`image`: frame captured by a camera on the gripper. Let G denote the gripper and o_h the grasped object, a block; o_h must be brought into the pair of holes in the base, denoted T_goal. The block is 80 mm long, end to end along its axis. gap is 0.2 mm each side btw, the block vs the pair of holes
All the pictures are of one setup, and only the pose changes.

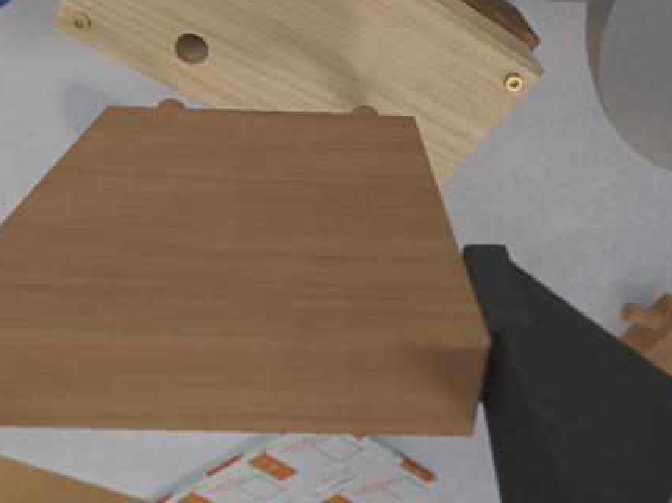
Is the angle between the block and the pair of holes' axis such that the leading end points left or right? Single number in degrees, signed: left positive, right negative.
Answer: -2

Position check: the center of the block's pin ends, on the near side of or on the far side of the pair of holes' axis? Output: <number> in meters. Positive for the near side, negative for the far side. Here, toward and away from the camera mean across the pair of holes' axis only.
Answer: -0.0036

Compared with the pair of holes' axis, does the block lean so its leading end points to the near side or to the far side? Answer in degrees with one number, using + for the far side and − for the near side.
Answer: 8

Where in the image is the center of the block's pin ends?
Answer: (268, 115)

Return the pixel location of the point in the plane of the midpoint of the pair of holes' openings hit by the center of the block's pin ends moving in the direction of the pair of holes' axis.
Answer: (269, 107)

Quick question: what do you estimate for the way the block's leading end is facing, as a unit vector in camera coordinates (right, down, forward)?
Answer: [-0.01, -0.41, 0.91]

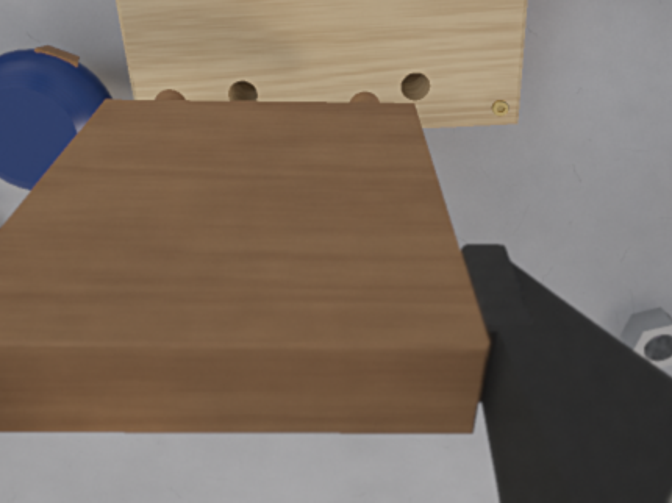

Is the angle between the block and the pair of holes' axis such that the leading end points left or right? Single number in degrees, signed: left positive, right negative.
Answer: 1

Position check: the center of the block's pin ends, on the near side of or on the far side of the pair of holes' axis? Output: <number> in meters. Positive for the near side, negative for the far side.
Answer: 0.0005

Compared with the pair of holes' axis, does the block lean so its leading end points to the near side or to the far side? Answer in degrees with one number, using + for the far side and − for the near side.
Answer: -4

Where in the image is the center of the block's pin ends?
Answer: (268, 103)

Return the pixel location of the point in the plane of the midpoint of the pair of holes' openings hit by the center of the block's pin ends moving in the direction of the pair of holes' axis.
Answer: (274, 81)

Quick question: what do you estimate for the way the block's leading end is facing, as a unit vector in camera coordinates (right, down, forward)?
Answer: [-0.01, -0.45, 0.89]
